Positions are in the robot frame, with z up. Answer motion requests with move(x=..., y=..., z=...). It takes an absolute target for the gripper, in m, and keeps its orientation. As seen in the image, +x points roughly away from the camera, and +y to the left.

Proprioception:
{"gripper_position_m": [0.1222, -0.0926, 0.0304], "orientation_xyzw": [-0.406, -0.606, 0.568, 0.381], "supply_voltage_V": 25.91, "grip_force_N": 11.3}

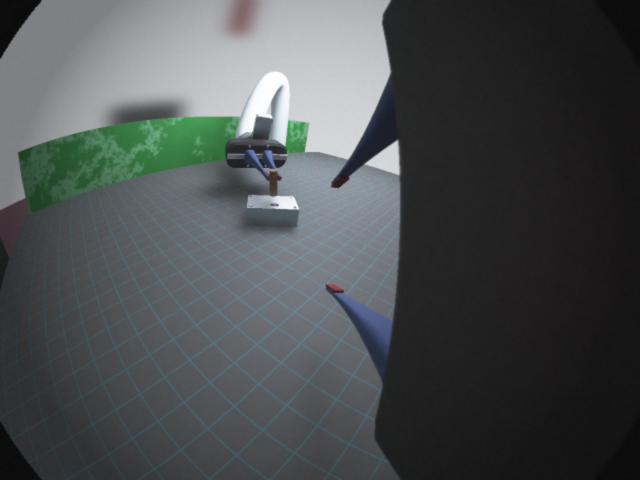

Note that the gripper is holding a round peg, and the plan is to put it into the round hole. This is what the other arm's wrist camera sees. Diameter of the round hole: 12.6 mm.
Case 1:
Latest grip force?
11.3 N
